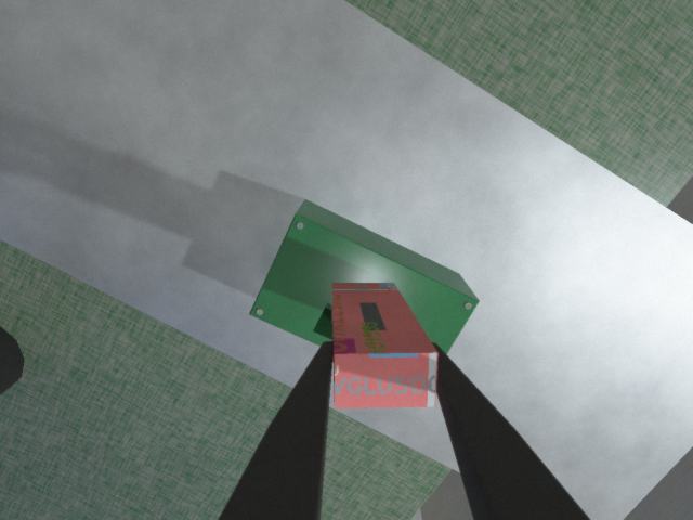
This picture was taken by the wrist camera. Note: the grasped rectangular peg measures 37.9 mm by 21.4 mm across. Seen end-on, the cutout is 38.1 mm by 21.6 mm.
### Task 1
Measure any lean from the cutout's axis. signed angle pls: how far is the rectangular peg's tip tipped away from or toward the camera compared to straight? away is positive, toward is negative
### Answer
+5.8°

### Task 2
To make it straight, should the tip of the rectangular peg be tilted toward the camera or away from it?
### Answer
The tip should be tilted 5.8° toward the camera.

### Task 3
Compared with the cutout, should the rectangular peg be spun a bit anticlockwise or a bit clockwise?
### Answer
clockwise

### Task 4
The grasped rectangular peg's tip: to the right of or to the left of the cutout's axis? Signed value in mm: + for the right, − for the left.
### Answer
10

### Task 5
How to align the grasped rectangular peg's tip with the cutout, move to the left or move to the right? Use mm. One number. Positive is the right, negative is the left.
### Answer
-10

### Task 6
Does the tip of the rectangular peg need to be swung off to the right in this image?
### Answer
Yes.

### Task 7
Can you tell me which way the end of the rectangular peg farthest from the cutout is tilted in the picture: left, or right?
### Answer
Right

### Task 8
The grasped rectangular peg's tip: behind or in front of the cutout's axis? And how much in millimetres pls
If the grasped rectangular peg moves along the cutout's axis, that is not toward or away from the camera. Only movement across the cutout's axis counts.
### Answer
21 mm in front
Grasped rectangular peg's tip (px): (362, 299)
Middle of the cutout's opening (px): (347, 329)
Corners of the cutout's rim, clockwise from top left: (327, 302), (381, 327), (366, 355), (312, 331)
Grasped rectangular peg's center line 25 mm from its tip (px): (366, 311)
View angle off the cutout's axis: 25.1 degrees
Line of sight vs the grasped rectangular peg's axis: 16.1 degrees
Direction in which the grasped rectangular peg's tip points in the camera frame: [-0.04, -0.18, 0.98]
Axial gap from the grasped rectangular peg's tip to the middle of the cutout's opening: 4 mm
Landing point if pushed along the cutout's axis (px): (362, 297)
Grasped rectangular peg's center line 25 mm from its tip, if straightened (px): (363, 316)
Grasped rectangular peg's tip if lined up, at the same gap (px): (347, 332)
